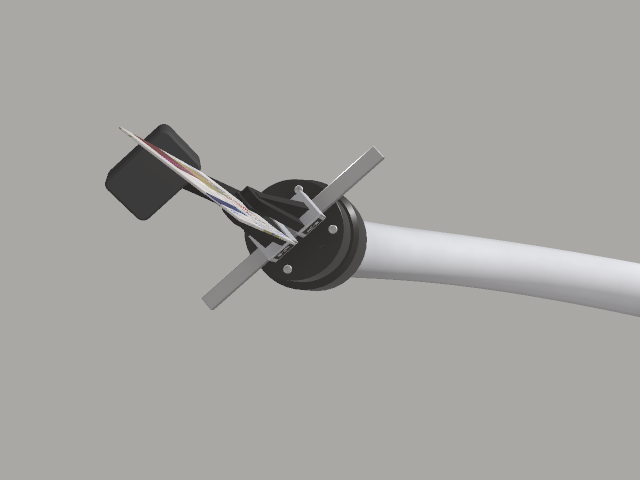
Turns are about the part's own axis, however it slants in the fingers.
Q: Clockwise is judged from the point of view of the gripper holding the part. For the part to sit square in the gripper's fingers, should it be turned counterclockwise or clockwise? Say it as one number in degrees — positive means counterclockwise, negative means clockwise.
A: 12
